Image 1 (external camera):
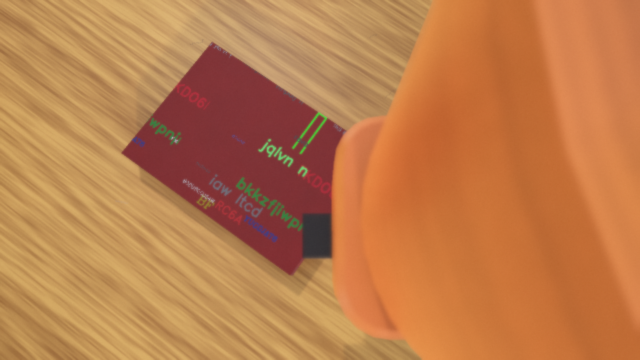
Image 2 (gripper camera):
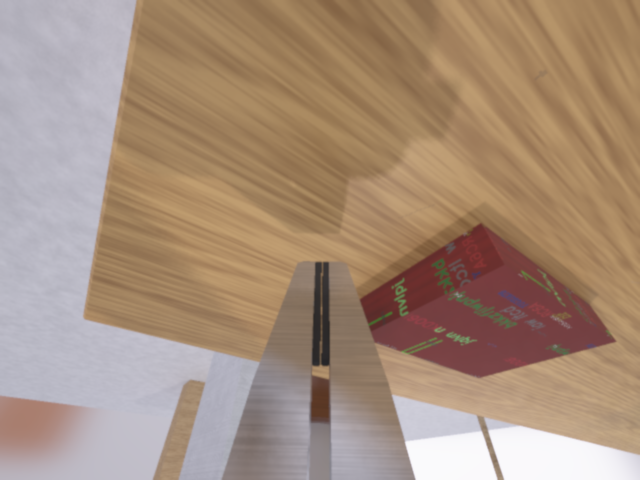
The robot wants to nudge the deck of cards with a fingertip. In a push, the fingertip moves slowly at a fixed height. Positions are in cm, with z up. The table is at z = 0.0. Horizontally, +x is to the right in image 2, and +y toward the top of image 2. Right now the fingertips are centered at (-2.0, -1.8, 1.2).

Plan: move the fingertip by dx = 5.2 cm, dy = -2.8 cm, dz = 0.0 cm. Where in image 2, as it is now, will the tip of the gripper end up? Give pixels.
(438, 304)

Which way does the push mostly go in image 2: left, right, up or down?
right

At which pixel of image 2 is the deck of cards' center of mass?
(479, 320)

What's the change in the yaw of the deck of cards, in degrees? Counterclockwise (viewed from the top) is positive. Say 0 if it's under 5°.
0

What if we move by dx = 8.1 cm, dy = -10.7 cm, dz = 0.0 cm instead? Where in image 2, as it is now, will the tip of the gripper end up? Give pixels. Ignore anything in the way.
(445, 366)
